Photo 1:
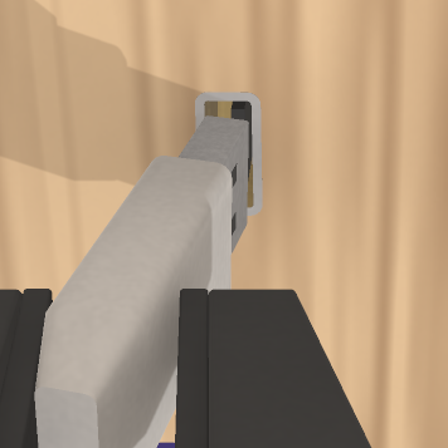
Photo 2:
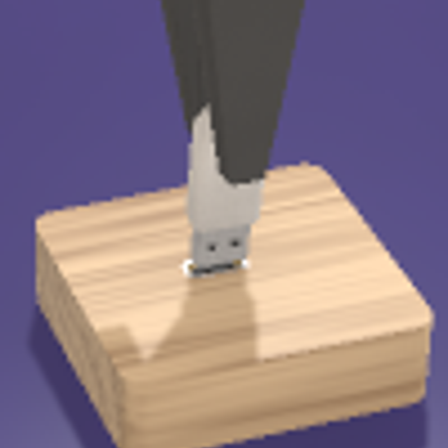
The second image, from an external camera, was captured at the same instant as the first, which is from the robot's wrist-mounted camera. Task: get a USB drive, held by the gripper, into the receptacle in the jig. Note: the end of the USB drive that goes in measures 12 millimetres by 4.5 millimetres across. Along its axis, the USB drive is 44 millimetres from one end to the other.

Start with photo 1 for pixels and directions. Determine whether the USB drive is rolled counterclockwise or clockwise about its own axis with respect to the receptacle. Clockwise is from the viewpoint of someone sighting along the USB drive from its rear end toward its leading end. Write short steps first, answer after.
Across its leading end, its midline runs from (205, 167) to (248, 173)
Matched to the receptacle, that would run from (205, 168) to (248, 173)
So it's rolled about 2° clockwise
Answer: clockwise
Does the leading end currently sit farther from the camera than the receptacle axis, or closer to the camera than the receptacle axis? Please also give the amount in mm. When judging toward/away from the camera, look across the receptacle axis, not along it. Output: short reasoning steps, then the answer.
Photo 1: leading end at (226, 170), receptacle at (229, 155)
Photo 2: leading end at (218, 257), receptacle at (214, 265)
Let g be the gap along the axis, d the offset away from photo 1's camera, and s the offset to the right in photo 1
s ≈ 0.0 mm
In photo 1 it looks 1.6 mm out along the axis: 0.47 g + 0.88 d = 1.6
In photo 2 it looks 1.8 mm out along the axis: 0.83 g + 0.1 d + 0.55 s = 1.8
Solving: g = 2.1 mm, d = 0.7 mm
Answer: 0.7 mm farther
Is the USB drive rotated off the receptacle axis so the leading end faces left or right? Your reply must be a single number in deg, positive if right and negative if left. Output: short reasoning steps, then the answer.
Leading end at (226, 170)
30 mm back along its center line: (129, 337)
If it were straight, that would be at (193, 346)
The difference has a component of 64.5 px left
At about 12.42 px/mm, that's 64.5 / 12.42 = 5.2 mm
Its rear end leans asin(5.2 / 30) = 10° that way, so its leading end points right
Answer: 10
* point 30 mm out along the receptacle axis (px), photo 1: (196, 324)
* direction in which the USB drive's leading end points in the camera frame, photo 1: [0.28, -0.45, 0.85]
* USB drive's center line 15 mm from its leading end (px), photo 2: (223, 206)
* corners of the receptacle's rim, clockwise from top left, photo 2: (185, 264), (237, 254), (244, 265), (192, 276)
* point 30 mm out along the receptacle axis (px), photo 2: (218, 148)
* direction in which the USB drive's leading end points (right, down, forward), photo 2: [0.00, 0.64, 0.77]
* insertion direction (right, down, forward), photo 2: [0.04, 0.76, 0.64]
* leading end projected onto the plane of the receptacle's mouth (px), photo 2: (218, 264)
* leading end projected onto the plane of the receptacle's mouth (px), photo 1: (228, 161)
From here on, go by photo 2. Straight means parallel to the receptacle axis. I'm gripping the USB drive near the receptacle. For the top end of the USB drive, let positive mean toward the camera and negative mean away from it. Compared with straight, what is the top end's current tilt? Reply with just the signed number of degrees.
10
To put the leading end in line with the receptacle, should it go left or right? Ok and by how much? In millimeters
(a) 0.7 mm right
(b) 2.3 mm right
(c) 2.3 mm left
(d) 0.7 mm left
d
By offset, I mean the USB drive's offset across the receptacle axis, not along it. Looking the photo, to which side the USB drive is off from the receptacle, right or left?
Right
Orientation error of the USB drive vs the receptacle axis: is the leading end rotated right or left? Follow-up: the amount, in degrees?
3° left
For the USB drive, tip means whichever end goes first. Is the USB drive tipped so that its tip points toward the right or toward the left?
Its tip points toward the left.
